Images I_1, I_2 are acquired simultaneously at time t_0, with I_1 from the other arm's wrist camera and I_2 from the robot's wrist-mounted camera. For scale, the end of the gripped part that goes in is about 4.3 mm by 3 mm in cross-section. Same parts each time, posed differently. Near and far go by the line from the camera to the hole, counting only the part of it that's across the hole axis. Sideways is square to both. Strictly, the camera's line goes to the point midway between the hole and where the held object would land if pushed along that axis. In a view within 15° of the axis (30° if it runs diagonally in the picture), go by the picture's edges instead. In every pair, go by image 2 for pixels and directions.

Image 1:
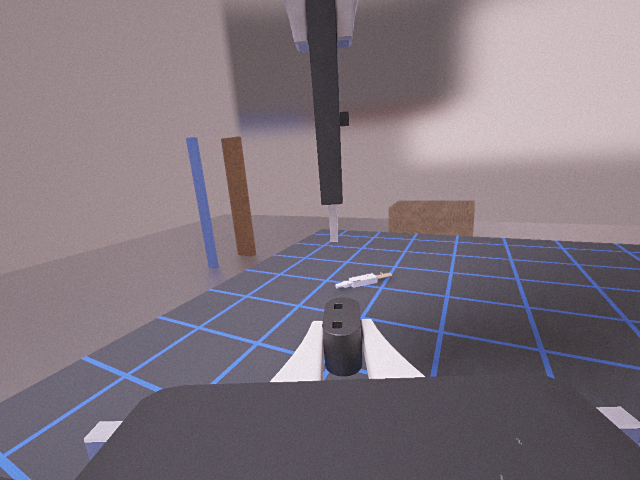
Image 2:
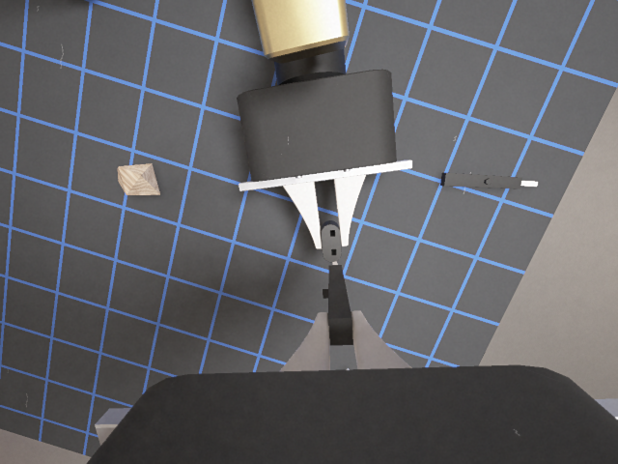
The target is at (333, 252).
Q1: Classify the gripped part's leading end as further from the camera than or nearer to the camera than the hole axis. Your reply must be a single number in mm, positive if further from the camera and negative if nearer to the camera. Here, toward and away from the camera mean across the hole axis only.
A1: 0.0
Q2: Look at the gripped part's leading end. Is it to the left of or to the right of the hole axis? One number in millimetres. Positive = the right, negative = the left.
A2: 0.0
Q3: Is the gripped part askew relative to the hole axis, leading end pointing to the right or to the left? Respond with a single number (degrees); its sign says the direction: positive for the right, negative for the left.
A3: 0
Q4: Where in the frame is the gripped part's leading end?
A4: (334, 264)

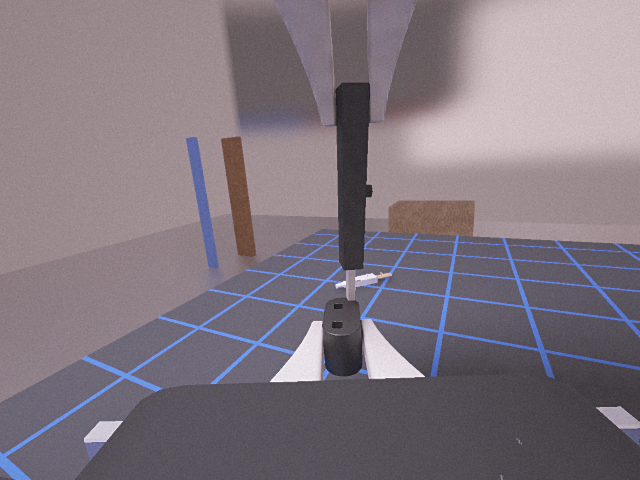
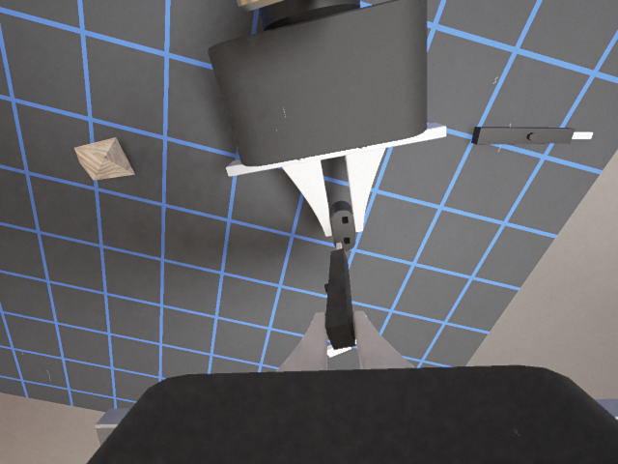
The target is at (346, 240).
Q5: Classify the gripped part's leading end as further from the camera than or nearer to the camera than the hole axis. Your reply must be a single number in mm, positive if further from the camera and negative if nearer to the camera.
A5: 1.1
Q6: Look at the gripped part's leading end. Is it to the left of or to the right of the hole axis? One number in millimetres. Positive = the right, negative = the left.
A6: -5.4
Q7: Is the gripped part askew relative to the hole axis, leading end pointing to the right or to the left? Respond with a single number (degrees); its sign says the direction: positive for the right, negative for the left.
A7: 3
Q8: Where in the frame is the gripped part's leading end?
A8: (339, 245)

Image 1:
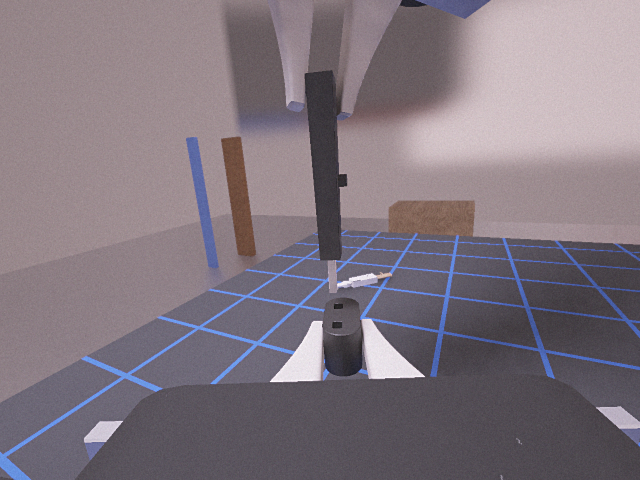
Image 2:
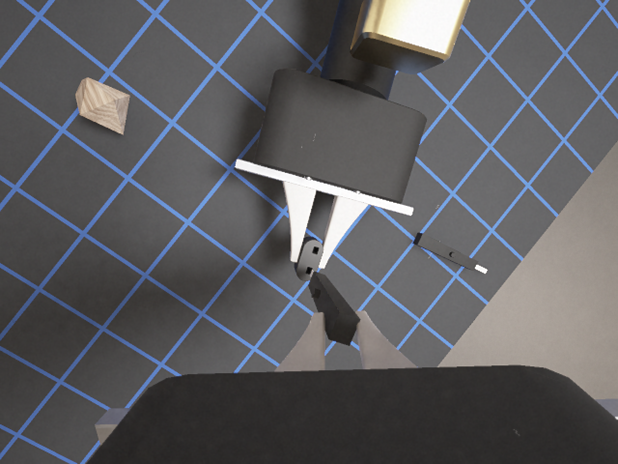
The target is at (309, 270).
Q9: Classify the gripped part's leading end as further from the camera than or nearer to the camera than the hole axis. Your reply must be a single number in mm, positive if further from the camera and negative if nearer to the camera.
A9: 1.0
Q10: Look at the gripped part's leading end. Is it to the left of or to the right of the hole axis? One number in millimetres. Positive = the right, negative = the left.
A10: 1.3
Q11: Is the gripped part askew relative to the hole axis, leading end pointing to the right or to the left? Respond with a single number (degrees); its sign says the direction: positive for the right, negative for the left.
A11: 0
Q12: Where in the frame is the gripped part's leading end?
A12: (312, 273)

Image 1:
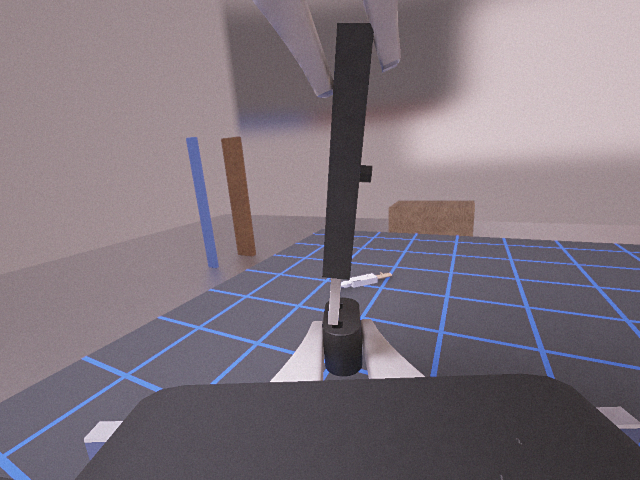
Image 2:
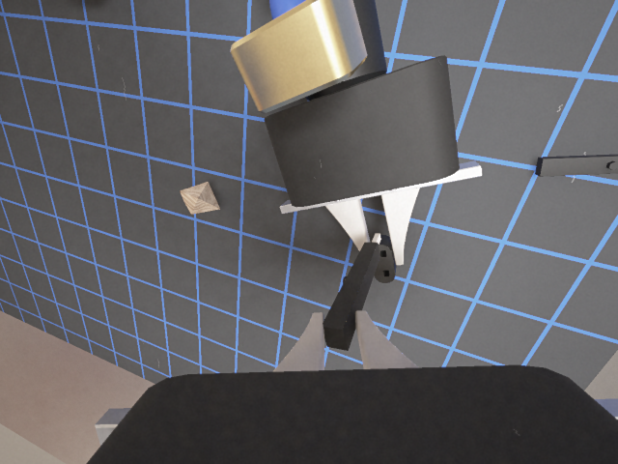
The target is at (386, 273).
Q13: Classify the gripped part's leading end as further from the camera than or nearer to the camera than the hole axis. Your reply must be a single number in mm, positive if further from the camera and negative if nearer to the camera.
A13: -31.5
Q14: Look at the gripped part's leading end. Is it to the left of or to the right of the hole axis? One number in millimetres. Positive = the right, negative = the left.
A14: -10.1
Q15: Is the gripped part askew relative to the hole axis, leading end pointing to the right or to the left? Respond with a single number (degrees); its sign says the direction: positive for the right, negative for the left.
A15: 5
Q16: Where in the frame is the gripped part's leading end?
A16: (378, 236)
